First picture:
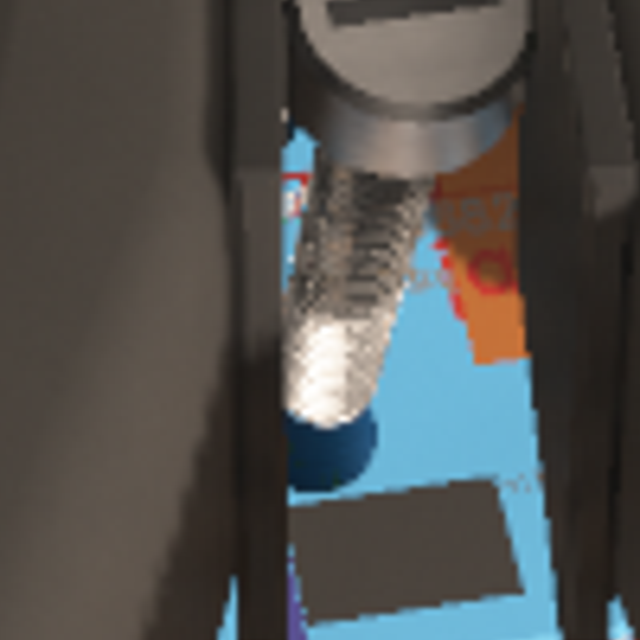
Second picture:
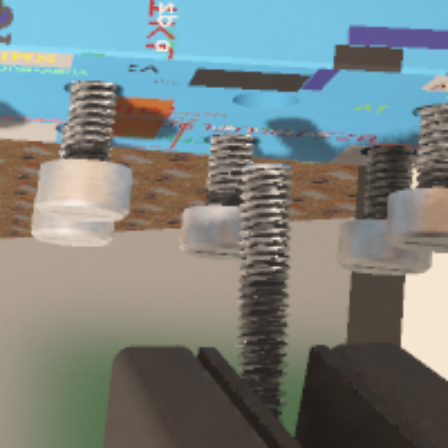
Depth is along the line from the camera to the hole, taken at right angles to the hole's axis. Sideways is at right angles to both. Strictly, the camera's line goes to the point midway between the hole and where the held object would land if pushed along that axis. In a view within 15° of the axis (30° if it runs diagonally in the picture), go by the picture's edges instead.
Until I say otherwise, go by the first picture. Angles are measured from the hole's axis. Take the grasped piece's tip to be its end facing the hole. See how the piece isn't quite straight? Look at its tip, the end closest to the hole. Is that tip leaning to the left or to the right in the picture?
Right

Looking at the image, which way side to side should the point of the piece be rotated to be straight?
Left

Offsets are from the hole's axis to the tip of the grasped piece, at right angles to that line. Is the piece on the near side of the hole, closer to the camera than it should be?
Yes

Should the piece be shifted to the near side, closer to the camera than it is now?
No
